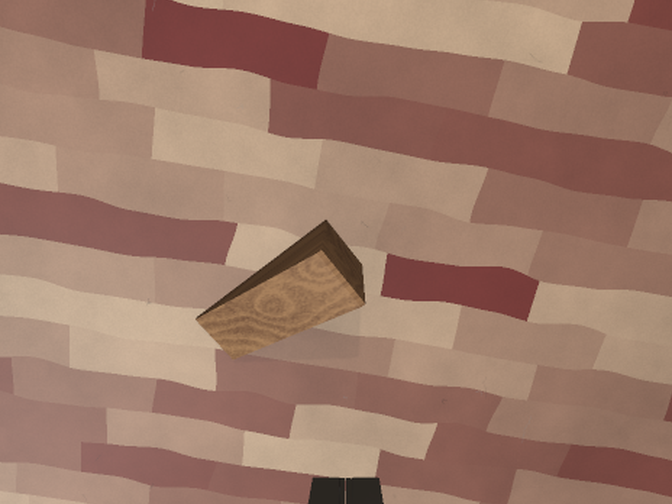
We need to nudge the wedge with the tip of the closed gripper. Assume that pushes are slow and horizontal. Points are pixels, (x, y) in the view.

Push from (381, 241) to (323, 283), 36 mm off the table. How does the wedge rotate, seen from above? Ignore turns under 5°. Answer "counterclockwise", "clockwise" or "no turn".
no turn
